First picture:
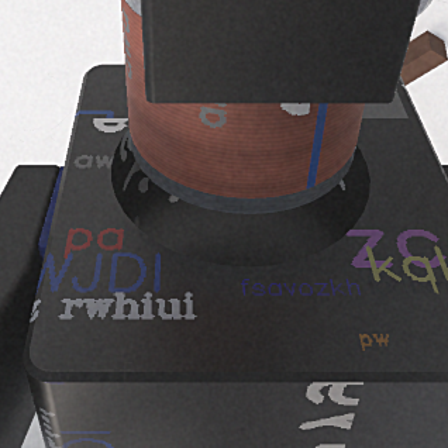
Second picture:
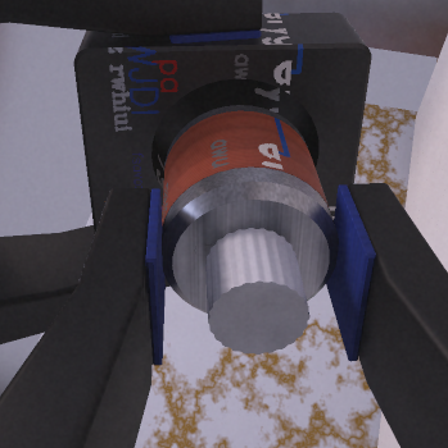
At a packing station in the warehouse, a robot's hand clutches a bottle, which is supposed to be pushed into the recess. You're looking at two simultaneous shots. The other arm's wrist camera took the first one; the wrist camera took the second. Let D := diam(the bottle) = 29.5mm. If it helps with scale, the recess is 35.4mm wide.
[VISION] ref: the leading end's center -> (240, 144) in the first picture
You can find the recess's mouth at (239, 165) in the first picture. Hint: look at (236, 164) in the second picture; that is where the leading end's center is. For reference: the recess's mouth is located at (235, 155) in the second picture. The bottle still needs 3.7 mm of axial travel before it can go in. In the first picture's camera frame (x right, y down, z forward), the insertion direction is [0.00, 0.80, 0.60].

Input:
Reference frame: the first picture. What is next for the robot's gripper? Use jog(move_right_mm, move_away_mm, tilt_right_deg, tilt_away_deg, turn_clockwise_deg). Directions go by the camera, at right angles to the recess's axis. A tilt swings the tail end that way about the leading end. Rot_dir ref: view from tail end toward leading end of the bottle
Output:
jog(0.0, 0.0, 0, 0, 0)

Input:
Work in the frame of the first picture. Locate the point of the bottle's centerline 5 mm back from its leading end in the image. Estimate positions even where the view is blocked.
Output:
(242, 115)

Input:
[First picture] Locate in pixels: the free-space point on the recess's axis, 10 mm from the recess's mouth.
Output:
(243, 107)

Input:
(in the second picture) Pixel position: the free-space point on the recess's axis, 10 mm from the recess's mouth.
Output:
(239, 181)

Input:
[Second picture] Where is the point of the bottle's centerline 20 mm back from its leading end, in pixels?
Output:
(245, 224)

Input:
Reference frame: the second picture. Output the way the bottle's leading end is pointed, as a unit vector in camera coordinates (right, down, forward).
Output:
[-0.01, -0.50, 0.87]

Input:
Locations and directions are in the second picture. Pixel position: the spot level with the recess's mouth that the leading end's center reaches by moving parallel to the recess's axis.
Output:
(235, 155)

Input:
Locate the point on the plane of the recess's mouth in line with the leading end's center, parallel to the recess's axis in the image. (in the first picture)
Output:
(239, 165)
